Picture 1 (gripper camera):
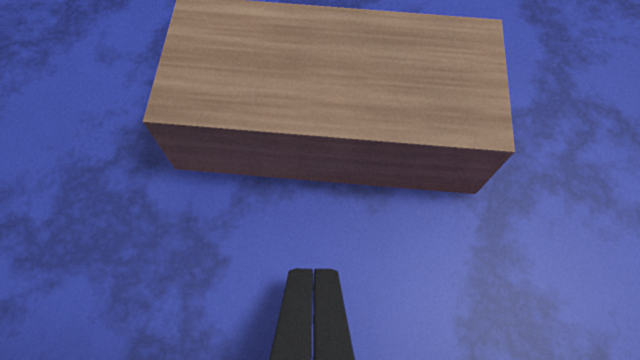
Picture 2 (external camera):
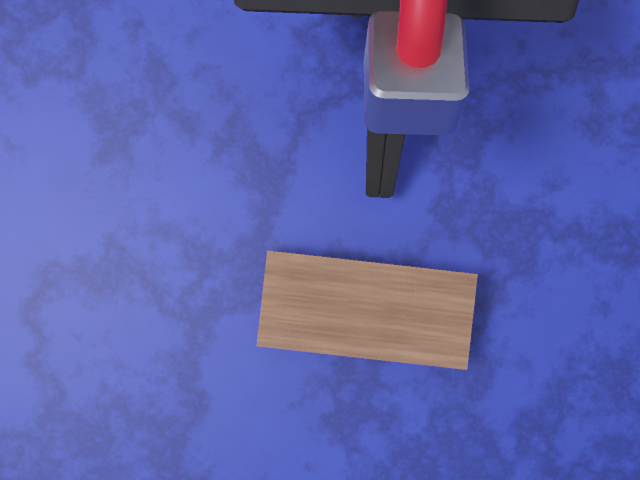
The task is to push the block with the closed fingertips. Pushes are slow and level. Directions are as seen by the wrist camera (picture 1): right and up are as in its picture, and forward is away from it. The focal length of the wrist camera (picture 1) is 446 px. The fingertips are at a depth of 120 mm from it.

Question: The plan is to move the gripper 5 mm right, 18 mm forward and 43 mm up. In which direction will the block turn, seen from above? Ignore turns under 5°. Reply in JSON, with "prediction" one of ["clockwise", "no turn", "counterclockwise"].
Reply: {"prediction": "no turn"}

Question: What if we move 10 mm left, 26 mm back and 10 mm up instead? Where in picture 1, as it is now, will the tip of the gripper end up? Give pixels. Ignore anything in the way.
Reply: [262, 254]
